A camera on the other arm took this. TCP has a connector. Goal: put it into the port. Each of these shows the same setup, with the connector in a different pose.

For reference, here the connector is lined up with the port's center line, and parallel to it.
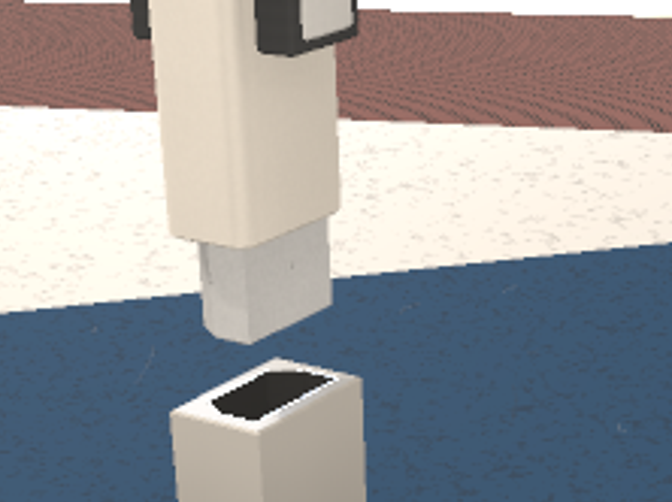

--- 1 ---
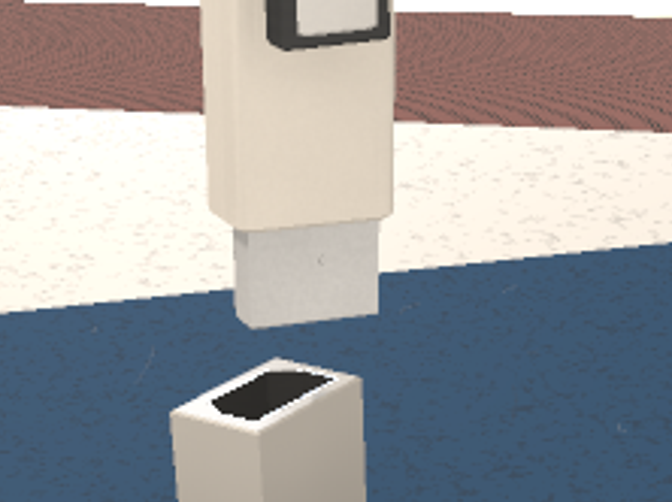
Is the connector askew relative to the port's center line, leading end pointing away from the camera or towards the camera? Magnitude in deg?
towards, 2°

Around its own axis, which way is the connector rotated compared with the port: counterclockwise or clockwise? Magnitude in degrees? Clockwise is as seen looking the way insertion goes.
clockwise, 32°

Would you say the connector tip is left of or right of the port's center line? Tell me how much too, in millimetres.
right, 5.7 mm

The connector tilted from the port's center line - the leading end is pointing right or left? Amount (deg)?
left, 2°

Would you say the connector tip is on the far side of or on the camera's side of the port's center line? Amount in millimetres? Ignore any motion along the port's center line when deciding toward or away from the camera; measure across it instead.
far side, 0.1 mm

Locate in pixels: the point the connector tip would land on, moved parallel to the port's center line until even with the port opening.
[306, 390]

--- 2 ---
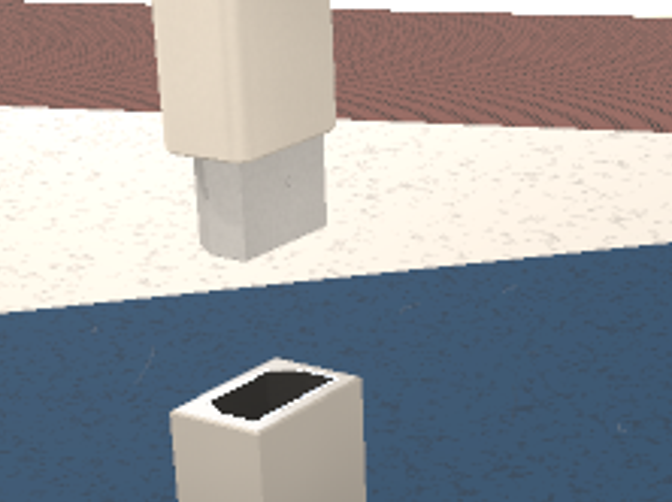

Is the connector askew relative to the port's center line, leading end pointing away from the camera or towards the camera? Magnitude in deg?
0°

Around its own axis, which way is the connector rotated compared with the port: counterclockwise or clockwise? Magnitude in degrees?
counterclockwise, 1°

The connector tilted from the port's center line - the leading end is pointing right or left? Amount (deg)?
0°

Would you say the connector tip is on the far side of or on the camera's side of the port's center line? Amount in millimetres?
far side, 6.4 mm

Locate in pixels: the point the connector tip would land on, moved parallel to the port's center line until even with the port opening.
[267, 377]
